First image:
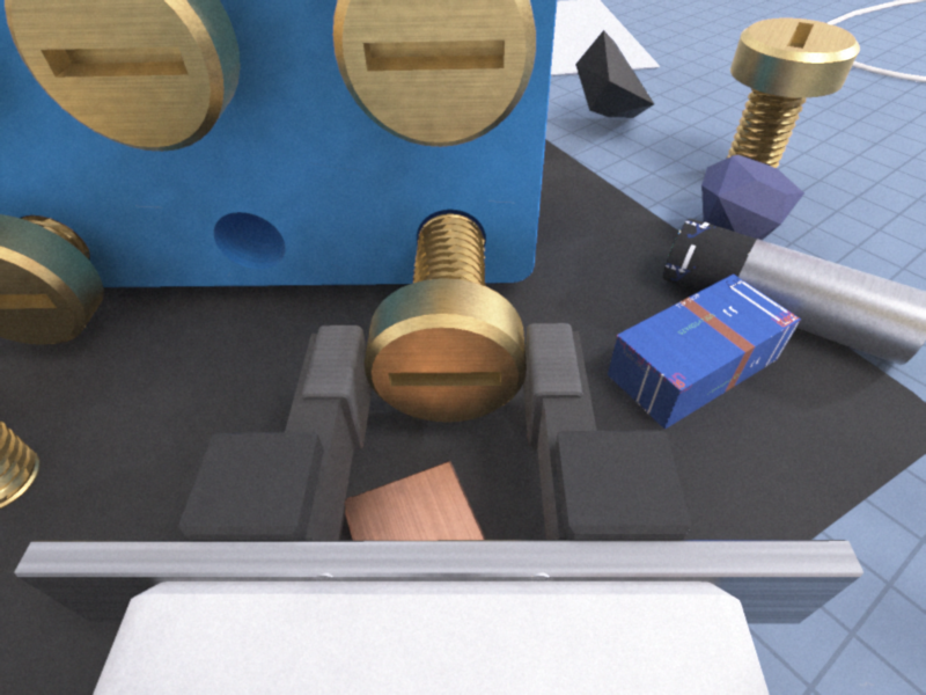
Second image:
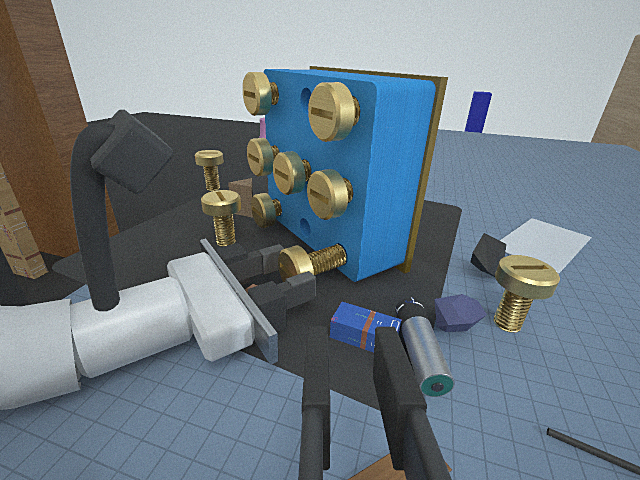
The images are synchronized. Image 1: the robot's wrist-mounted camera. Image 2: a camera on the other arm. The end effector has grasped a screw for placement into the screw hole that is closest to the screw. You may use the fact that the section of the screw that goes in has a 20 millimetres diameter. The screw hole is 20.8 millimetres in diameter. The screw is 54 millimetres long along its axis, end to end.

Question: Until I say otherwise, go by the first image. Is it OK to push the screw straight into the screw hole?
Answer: Yes. It's lined up and straight, so guide it straight in.
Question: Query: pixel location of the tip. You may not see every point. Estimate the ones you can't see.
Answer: (451, 240)
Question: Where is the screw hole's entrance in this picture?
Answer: (451, 239)
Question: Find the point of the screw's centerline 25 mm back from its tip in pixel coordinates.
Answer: (448, 296)
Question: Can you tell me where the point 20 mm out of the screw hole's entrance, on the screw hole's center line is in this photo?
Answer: (449, 283)
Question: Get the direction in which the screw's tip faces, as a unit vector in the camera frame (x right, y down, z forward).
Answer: [0.01, -0.74, 0.68]
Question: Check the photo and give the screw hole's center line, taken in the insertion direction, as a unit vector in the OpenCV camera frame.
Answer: [0.01, -0.74, 0.67]
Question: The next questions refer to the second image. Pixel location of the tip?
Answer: (340, 254)
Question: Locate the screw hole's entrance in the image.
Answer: (340, 254)
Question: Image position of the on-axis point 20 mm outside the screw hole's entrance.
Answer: (322, 260)
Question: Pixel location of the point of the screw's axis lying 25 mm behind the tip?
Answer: (316, 262)
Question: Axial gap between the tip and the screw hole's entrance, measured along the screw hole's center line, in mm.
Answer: 0.2 mm
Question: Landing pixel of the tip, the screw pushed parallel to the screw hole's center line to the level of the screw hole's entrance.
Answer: (340, 254)
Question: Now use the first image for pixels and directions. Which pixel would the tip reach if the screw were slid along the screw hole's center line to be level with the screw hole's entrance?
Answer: (451, 240)
